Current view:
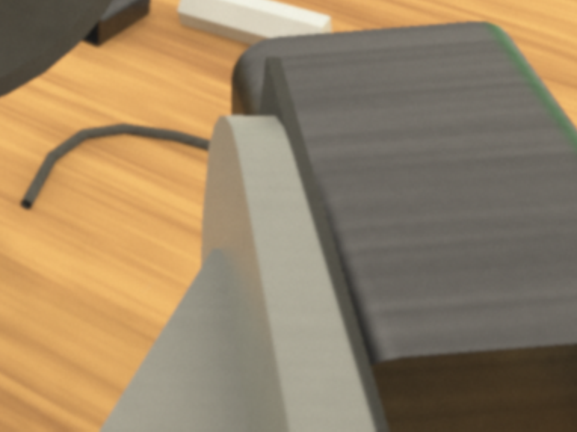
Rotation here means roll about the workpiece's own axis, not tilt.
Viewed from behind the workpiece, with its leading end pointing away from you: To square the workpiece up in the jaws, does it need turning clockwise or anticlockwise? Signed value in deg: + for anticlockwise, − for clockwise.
-5
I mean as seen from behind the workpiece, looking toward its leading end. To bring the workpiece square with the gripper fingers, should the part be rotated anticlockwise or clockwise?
clockwise
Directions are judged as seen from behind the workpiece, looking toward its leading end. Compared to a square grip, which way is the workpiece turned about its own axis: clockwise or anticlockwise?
anticlockwise
